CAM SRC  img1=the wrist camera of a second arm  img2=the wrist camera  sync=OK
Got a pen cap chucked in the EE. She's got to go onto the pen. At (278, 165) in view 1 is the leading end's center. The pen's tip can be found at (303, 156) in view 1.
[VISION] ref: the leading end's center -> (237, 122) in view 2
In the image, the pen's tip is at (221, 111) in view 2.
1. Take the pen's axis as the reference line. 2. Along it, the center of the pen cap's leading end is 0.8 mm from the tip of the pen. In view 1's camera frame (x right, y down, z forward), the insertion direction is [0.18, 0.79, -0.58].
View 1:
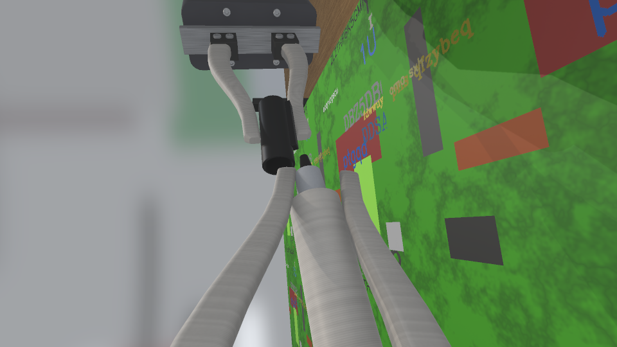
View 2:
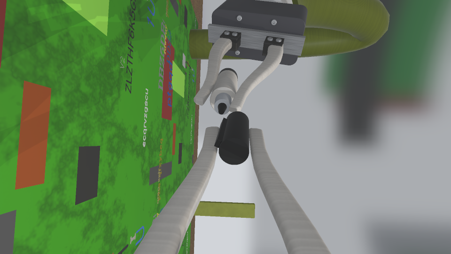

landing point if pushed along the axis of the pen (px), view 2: (237, 121)

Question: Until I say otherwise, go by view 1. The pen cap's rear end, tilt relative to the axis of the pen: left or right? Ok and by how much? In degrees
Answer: 3° right
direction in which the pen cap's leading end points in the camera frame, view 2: [0.09, -0.39, 0.92]
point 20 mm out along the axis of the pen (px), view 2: (218, 124)
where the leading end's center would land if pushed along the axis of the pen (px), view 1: (279, 167)

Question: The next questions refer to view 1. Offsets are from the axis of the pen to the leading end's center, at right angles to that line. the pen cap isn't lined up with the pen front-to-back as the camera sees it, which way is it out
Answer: back, away from the camera

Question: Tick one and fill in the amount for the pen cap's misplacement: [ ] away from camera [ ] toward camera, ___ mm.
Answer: Away from camera, 3.9 mm
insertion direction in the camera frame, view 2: [0.05, -0.41, 0.91]

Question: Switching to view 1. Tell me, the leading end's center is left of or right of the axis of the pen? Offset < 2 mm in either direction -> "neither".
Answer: left

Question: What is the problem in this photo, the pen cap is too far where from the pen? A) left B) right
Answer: A
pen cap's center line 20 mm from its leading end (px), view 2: (235, 135)
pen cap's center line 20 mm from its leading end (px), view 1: (275, 132)
